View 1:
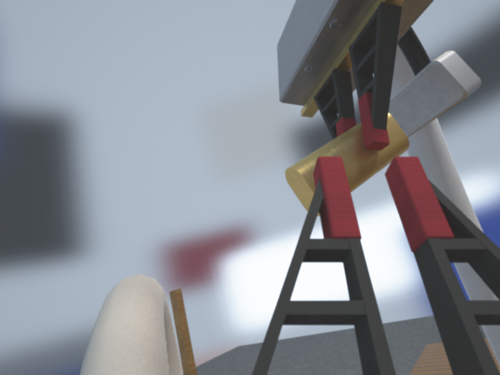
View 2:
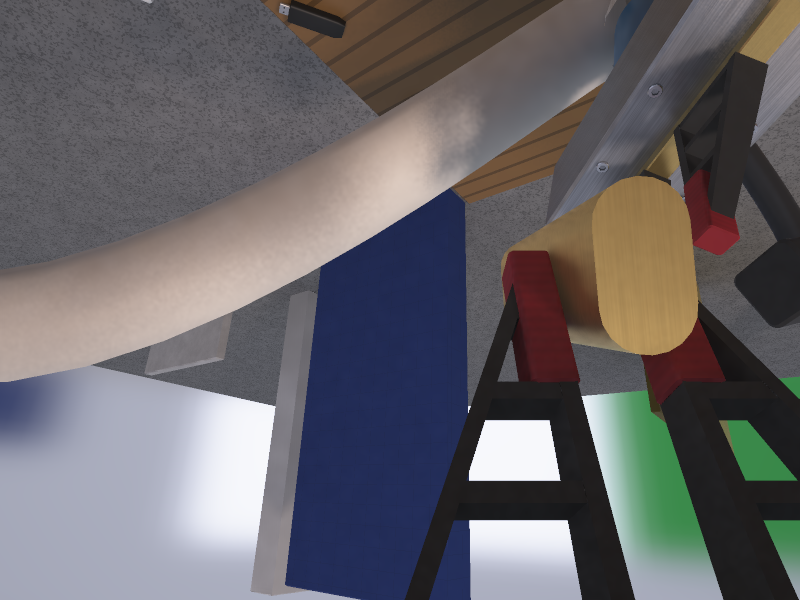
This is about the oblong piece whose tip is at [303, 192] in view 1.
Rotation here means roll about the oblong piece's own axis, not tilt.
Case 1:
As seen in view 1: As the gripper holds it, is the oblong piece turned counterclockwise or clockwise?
clockwise
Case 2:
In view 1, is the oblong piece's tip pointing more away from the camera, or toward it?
toward
